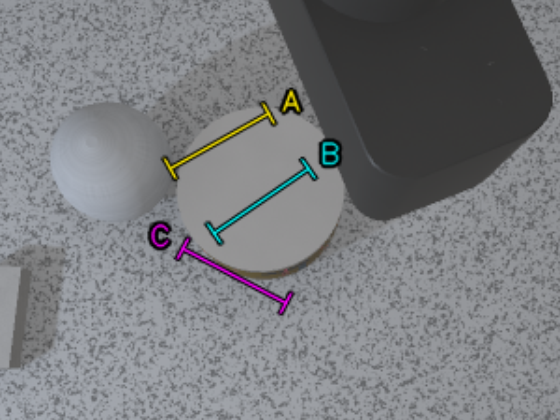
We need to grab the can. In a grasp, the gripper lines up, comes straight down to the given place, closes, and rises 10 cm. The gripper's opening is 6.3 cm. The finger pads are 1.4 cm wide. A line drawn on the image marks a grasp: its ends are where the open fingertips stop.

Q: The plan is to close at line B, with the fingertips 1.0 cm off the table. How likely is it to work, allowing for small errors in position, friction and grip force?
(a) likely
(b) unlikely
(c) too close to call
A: b
